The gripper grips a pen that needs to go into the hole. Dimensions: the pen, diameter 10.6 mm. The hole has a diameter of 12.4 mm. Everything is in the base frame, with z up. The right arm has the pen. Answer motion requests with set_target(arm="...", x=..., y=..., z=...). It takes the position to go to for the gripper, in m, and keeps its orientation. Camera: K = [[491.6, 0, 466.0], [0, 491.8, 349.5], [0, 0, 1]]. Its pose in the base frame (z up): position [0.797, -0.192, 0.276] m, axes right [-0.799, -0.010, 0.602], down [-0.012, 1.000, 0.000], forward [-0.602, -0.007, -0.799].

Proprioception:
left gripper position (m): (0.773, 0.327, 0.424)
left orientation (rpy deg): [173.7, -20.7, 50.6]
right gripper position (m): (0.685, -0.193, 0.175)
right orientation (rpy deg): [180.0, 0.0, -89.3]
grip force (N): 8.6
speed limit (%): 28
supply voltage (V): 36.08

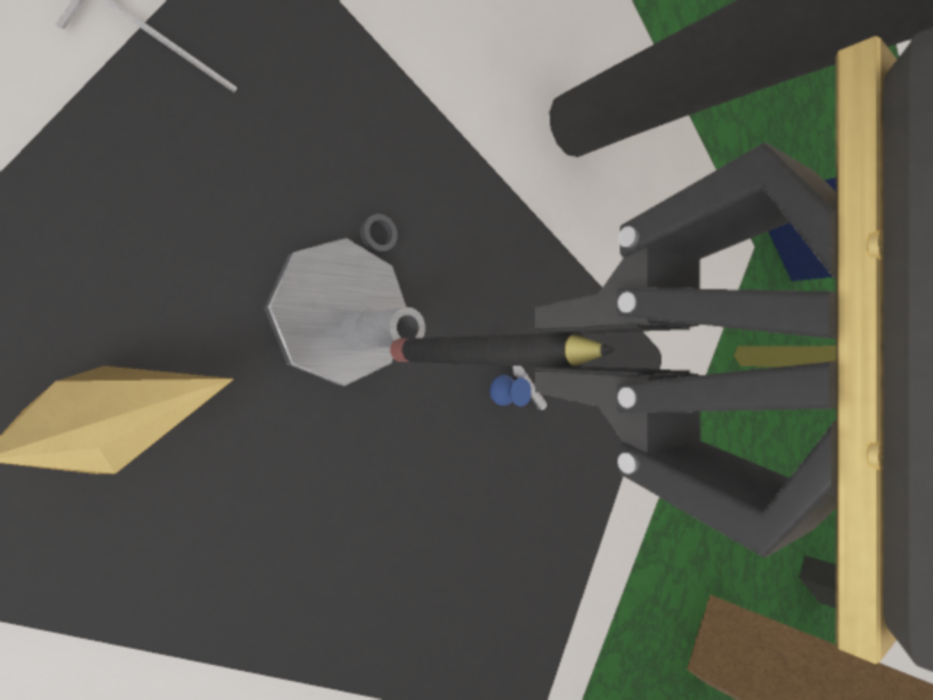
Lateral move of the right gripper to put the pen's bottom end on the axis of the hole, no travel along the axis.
set_target(arm="right", x=0.678, y=-0.204, z=0.175)
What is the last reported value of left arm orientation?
[173.7, -20.7, 50.6]
